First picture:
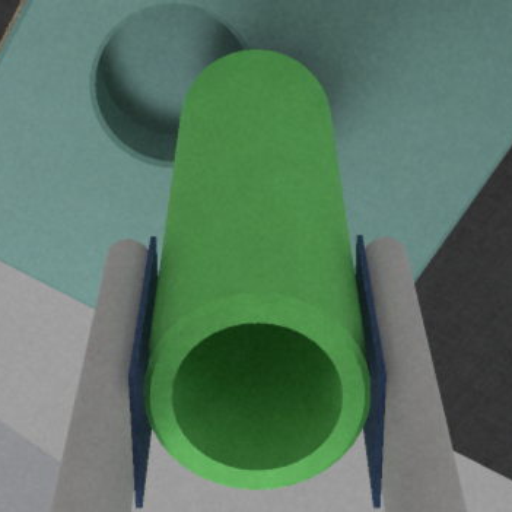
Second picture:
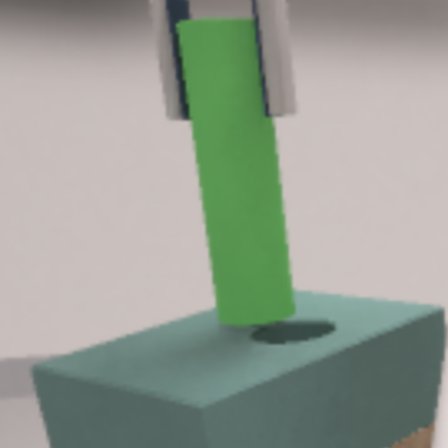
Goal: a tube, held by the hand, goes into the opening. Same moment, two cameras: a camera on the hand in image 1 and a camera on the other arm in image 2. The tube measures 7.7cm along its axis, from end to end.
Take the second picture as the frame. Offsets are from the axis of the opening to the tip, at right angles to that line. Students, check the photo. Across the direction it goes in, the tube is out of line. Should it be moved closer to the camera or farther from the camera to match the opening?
Closer

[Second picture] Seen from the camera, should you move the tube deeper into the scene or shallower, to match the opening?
Shallower

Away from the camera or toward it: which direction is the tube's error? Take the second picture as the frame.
Away from the camera.

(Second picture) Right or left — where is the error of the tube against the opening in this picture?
Left

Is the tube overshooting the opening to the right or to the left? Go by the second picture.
left

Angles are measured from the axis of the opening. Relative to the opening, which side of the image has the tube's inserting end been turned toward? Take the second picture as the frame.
Left
